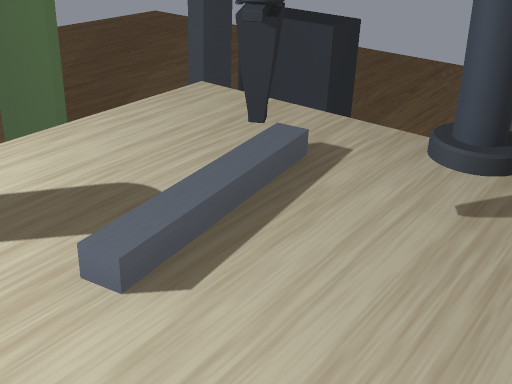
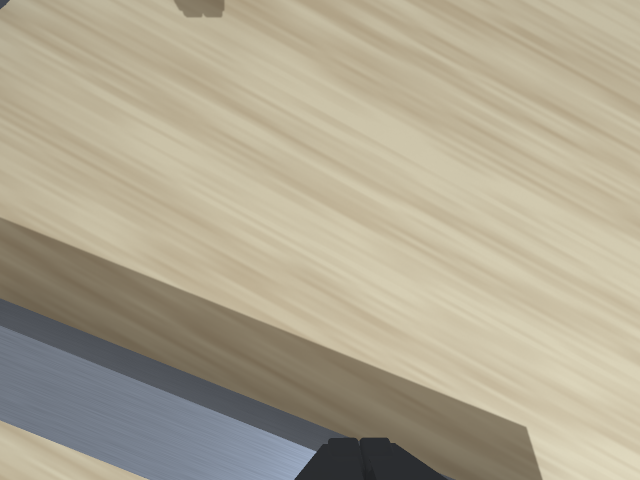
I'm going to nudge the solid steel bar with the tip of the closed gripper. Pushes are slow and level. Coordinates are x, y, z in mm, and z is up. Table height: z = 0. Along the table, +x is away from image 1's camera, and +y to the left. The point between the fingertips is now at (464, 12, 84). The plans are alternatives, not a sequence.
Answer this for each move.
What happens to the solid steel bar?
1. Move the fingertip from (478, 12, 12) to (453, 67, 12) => It slides, and turns clockwise by about 10° (seen from above).
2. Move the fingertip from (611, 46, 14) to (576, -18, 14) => It slides, and turns clockwise by about 15° (seen from above).
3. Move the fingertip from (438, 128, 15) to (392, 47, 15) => It slides, and turns counterclockwise by about 25° (seen from above).
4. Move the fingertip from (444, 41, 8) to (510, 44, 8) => It slides, and turns clockwise by about 5° (seen from above).
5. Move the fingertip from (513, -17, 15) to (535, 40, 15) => It slides, and turns counterclockwise by about 15° (seen from above).
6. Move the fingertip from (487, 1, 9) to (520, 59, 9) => It slides, and turns counterclockwise by about 20° (seen from above).
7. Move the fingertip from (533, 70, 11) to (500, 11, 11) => It slides, and turns clockwise by about 20° (seen from above).
